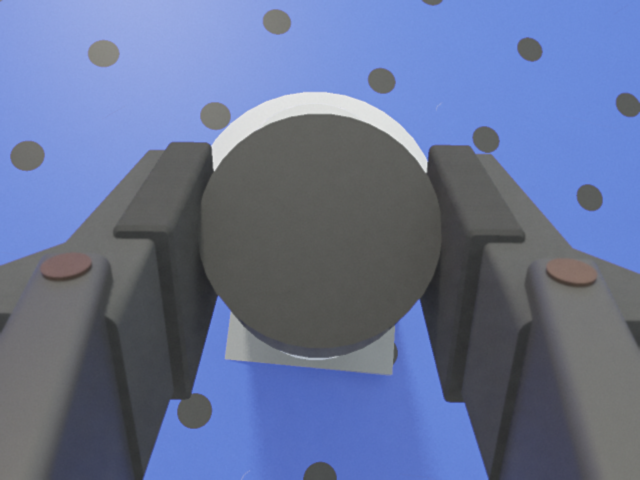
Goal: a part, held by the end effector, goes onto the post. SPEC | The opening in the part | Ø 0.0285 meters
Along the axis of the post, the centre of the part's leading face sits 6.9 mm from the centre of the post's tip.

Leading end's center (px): (318, 255)
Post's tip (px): (314, 169)
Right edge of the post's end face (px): (386, 169)
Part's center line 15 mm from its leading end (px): (319, 229)
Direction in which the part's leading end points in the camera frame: [-0.02, 0.26, 0.97]
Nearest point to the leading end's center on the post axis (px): (314, 154)
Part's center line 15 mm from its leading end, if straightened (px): (318, 229)
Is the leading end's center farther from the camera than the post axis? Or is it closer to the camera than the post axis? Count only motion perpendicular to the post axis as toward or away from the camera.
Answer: Closer
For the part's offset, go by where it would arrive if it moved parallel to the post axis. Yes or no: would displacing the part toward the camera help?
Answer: No
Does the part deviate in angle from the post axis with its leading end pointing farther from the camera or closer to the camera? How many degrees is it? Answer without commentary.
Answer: 0 deg
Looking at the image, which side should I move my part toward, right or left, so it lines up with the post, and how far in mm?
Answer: Left, 0.6 mm
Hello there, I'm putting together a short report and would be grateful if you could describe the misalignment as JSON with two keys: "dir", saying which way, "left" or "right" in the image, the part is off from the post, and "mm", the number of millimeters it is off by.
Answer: {"dir": "right", "mm": 0.6}
